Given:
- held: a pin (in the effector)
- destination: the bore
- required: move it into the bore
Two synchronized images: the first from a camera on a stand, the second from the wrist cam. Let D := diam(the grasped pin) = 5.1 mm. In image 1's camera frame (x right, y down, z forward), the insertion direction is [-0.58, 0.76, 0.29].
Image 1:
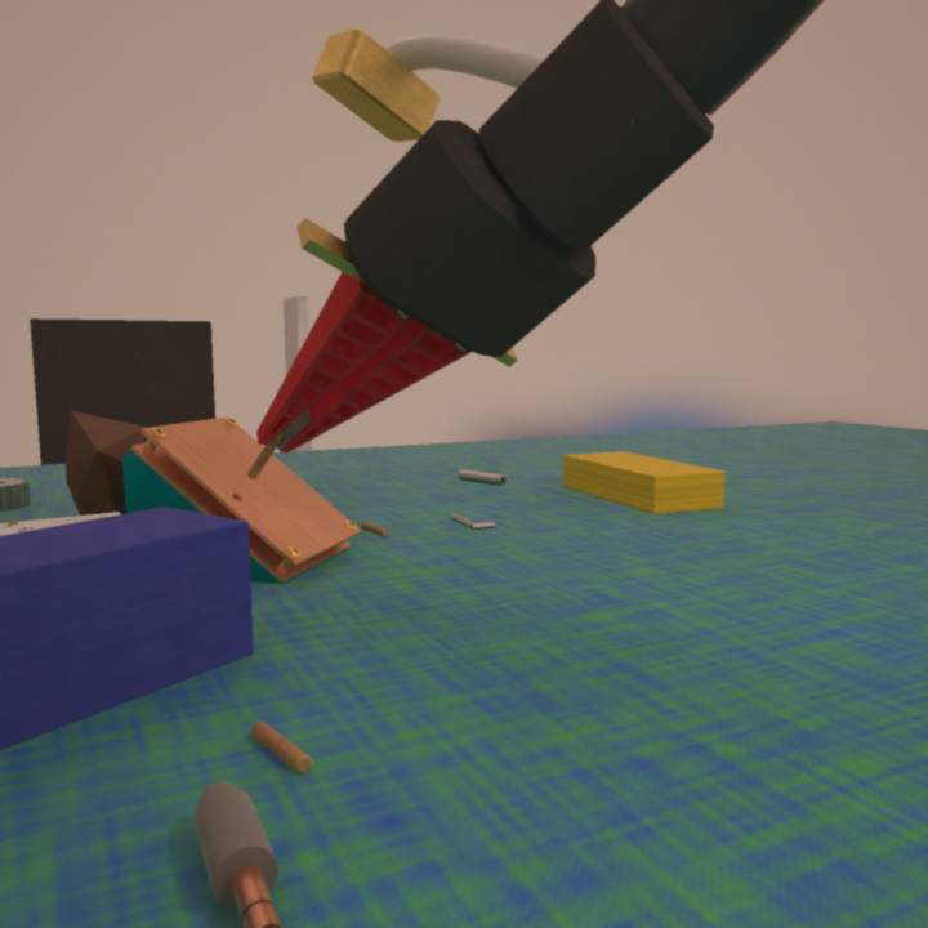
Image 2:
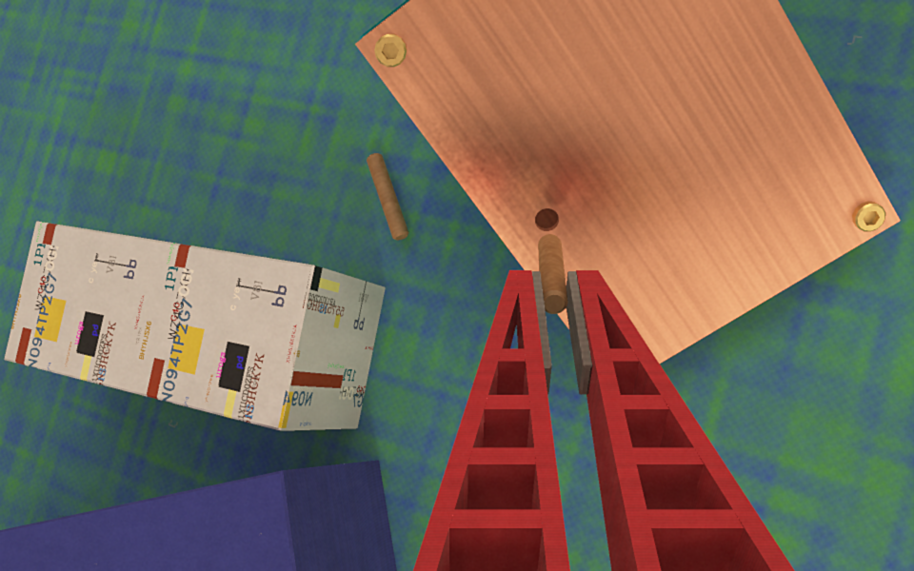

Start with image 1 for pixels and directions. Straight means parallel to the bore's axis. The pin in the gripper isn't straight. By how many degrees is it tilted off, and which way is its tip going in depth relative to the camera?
5°, tip away from the camera
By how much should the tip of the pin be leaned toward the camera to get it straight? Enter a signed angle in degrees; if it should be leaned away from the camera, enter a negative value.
5°
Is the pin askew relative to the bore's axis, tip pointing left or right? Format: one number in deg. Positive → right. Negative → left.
0
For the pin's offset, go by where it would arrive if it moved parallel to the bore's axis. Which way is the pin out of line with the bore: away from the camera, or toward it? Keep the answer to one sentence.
It is out of line toward the camera.
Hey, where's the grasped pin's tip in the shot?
(251,476)
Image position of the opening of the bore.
(237,497)
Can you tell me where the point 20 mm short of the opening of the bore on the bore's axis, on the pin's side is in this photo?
(257,466)
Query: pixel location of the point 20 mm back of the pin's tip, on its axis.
(270,446)
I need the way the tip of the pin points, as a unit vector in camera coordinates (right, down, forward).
[-0.57, 0.73, 0.37]
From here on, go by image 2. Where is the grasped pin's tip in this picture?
(549,243)
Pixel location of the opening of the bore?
(546,219)
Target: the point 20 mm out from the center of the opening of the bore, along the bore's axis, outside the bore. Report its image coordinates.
(554,250)
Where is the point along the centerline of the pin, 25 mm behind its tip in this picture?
(553,296)
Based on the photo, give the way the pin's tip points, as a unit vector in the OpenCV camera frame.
[0.07, -0.45, 0.89]
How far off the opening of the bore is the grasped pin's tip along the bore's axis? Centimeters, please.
1.38 cm
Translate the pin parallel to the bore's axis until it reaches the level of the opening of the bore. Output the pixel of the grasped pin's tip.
(544,223)
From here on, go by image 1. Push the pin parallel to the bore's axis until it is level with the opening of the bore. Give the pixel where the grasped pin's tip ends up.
(237,498)
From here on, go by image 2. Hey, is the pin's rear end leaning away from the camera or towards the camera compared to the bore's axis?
away
